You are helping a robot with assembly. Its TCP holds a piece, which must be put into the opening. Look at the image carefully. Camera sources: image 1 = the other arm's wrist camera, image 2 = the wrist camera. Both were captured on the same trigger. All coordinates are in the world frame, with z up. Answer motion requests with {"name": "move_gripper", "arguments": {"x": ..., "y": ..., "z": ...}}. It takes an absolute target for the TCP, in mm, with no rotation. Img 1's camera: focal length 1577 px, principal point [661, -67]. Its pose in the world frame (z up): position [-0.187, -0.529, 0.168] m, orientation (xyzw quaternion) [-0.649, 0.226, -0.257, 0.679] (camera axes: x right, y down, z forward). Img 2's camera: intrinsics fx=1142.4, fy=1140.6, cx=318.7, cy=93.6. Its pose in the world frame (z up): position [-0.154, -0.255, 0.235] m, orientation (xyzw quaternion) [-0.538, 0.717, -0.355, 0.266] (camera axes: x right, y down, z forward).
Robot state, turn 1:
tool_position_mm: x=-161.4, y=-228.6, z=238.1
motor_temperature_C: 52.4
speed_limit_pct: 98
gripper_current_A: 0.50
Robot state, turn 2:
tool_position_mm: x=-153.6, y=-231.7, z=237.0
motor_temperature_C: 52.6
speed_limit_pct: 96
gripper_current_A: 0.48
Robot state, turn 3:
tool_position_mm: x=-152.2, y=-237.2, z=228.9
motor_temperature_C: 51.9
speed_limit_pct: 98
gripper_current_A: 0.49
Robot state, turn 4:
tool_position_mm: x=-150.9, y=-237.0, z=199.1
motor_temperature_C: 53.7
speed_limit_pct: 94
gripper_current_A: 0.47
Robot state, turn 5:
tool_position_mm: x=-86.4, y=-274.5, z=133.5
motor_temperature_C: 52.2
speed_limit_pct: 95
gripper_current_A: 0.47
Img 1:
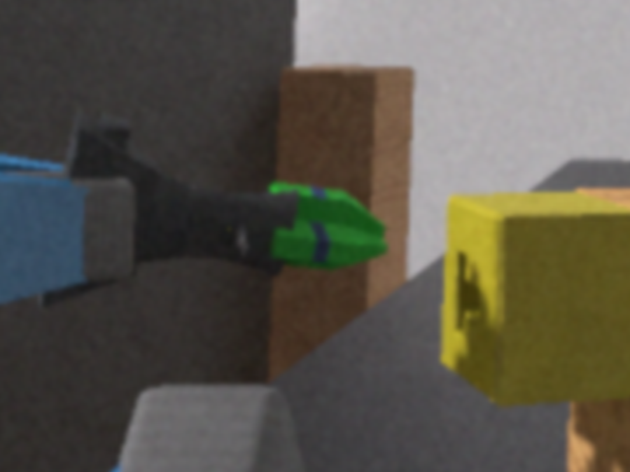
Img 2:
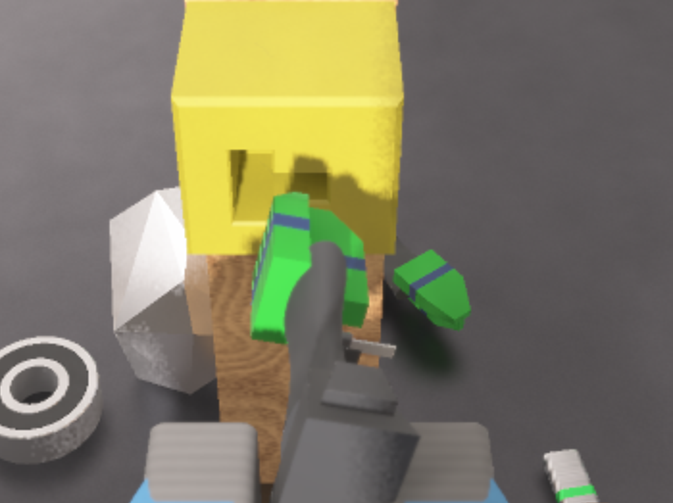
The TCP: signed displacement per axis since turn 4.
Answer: x=64.5, y=-37.5, z=-65.6
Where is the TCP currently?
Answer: x=-86.4, y=-274.5, z=133.5
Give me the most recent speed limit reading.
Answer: 95%
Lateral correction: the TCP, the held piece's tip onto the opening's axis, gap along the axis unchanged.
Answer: {"name": "move_gripper", "arguments": {"x": -85.0, "y": -269.9, "z": 122.7}}
